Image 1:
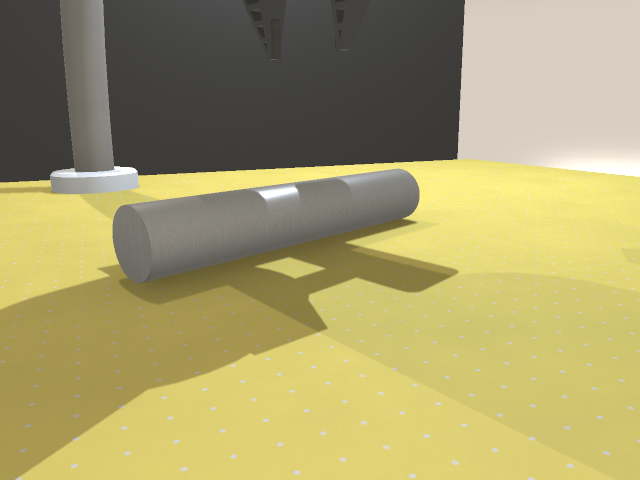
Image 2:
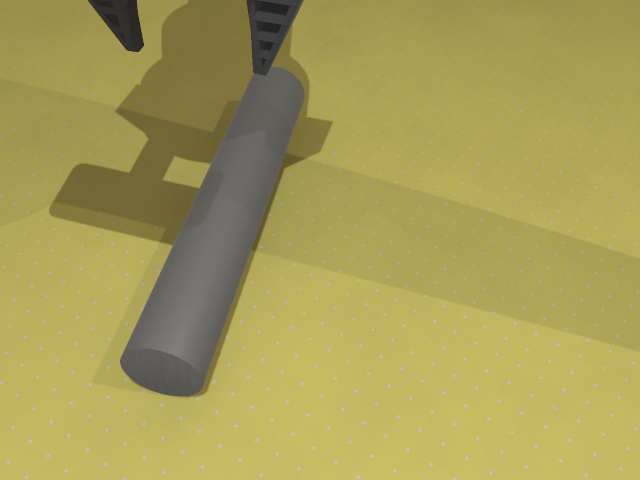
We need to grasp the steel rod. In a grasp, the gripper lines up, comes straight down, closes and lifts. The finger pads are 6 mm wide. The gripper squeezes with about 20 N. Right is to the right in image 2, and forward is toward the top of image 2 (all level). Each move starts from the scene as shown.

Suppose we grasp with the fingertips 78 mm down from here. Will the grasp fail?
Yes

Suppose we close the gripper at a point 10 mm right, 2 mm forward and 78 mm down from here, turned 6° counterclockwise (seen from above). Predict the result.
It slips out of the fingers as they lift.
